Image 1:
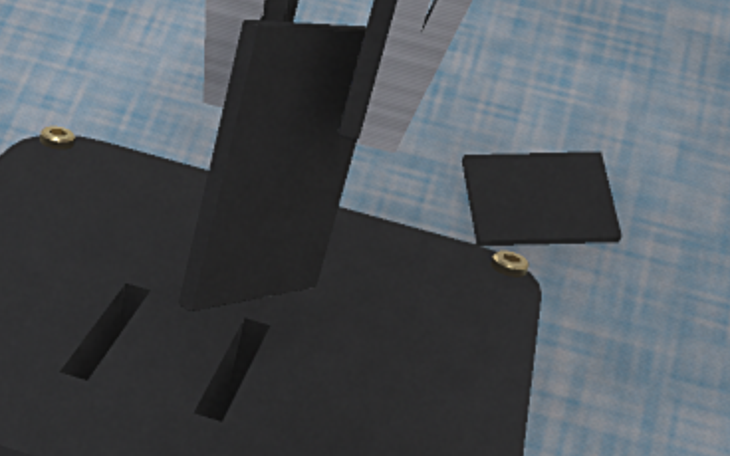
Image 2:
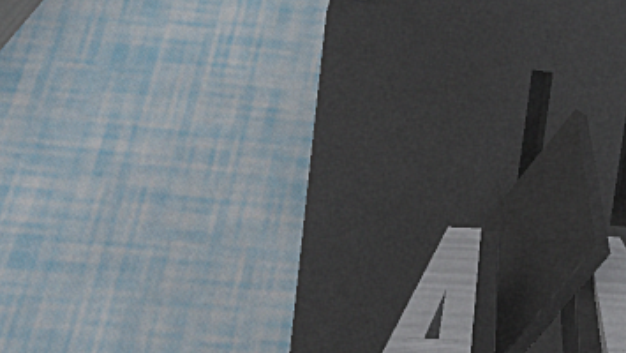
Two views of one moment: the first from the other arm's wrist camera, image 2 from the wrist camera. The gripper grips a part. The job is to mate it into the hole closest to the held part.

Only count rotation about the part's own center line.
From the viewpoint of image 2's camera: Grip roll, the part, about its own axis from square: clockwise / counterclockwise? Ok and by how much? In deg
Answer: clockwise, 31 degrees

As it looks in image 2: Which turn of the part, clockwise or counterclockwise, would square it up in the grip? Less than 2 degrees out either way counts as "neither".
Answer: counterclockwise

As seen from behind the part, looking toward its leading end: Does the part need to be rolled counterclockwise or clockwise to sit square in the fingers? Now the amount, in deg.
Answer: counterclockwise, 31 degrees
